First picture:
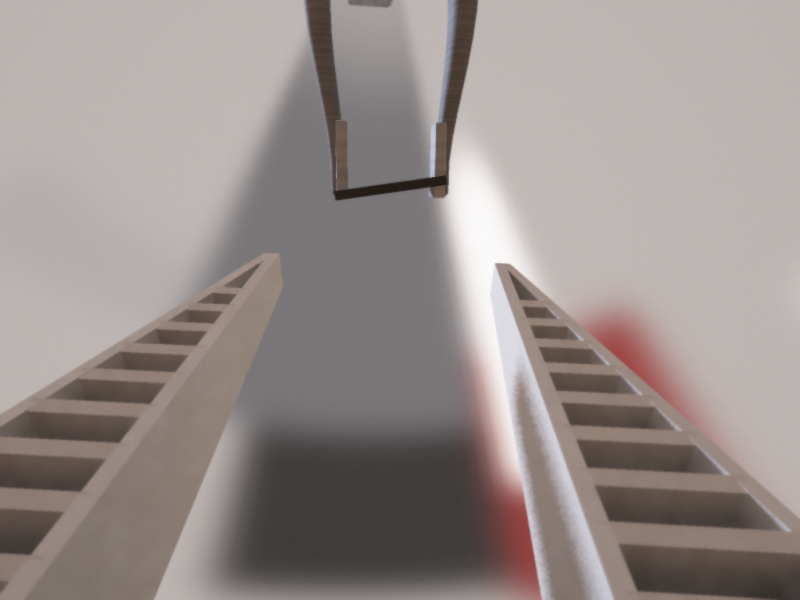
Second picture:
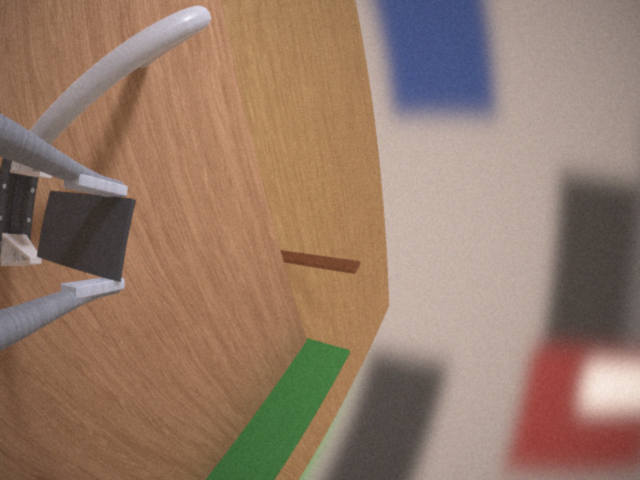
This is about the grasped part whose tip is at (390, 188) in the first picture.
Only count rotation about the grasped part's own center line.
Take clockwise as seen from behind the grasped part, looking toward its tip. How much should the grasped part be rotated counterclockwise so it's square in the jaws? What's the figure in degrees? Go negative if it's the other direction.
8
